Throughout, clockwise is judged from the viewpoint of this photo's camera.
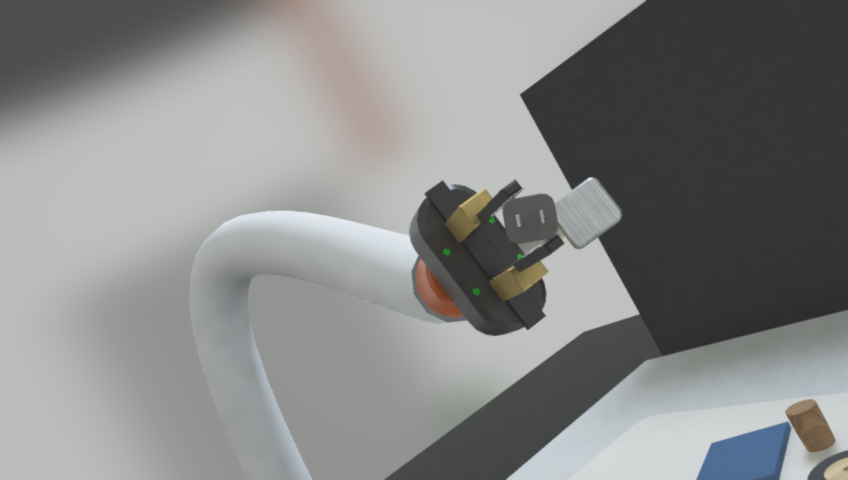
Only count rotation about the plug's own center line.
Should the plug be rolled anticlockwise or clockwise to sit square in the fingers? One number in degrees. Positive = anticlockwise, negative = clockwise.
27
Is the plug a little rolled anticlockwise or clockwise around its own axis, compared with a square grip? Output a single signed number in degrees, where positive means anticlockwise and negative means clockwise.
-27
